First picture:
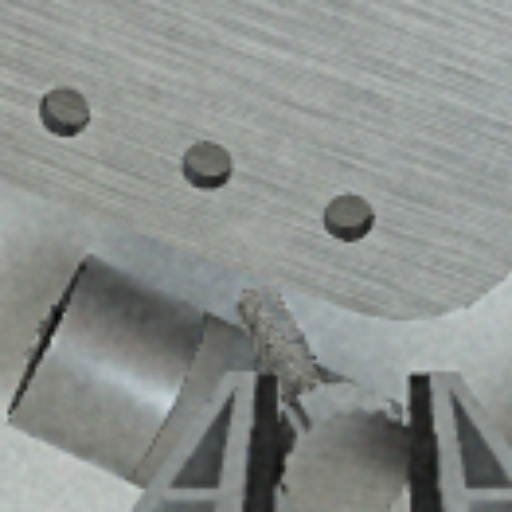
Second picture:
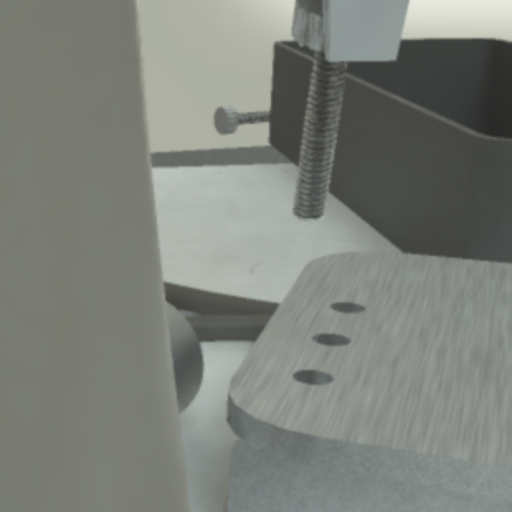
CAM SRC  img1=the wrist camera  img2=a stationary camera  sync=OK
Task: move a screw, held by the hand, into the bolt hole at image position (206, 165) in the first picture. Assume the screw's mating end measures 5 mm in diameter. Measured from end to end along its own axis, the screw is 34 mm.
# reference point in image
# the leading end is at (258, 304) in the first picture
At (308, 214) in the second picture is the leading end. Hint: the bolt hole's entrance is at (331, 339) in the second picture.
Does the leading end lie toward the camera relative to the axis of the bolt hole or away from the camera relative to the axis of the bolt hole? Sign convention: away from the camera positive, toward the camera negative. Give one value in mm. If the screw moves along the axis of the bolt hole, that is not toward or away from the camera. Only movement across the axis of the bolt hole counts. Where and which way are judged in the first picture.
5.3

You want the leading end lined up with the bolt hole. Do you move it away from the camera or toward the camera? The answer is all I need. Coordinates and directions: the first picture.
toward

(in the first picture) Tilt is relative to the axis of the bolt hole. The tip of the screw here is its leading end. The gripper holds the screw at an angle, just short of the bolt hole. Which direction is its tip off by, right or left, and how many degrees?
Left, 15.7 degrees

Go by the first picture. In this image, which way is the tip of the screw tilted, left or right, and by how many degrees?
Left, 15.7 degrees

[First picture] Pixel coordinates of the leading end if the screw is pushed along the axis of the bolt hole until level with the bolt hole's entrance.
(268, 218)

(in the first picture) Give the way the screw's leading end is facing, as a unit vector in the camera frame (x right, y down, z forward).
[-0.28, -0.25, 0.93]

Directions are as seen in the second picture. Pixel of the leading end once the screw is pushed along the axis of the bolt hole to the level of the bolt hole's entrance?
(299, 354)

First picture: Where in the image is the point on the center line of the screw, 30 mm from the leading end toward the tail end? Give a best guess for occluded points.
(335, 444)

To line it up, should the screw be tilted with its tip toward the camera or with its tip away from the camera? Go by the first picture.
Tilt it 3.6° with its tip toward the camera.

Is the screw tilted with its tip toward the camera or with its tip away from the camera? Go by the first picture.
It's tilted 3.6° with its tip away from the camera.

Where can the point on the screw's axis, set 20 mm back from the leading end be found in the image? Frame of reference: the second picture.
(325, 96)

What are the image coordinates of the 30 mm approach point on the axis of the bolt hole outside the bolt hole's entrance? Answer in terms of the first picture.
(181, 271)

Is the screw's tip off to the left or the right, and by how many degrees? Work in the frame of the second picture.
The left, 4.1°

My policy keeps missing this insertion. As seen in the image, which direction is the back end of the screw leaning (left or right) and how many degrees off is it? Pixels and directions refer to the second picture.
Right, 4.1 degrees
